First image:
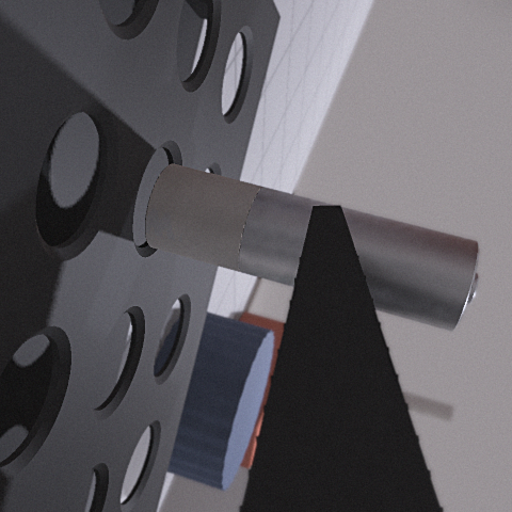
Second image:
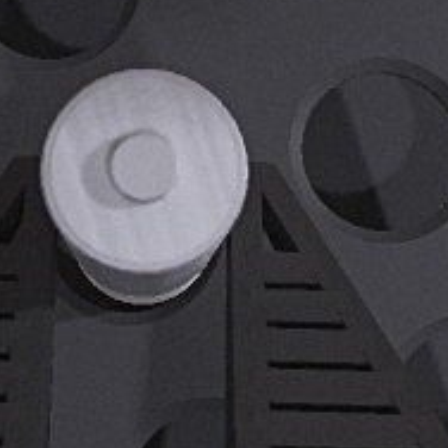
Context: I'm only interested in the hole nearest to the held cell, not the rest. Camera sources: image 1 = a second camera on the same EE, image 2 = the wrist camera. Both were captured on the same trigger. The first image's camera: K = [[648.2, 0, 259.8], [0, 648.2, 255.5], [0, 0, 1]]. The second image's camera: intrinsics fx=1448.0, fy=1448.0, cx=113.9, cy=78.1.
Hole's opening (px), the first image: (159,199)
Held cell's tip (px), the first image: (162,205)
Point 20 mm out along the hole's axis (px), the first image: (276,229)
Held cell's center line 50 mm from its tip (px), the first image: (466,286)
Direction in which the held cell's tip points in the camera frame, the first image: [-0.95, -0.26, 0.18]
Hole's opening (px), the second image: (127,229)
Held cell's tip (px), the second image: (142,234)
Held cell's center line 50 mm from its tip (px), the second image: (144,169)
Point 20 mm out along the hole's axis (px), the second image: (126,207)
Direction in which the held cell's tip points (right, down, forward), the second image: [0.02, 0.19, 0.98]
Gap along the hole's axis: 0.02 cm
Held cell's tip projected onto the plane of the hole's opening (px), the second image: (142,234)
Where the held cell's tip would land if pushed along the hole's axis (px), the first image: (160,205)
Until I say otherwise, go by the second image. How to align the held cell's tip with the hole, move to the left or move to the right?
Left
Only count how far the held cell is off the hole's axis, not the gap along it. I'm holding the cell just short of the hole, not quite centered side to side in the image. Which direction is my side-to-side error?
Rightward.
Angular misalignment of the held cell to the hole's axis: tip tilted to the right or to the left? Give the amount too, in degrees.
0.0°
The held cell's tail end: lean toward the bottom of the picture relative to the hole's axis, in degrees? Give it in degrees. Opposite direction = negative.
0.5
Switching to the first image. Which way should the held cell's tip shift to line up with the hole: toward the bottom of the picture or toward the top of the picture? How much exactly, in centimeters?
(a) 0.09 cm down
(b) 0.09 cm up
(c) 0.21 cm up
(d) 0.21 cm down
b
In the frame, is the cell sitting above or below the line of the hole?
Below
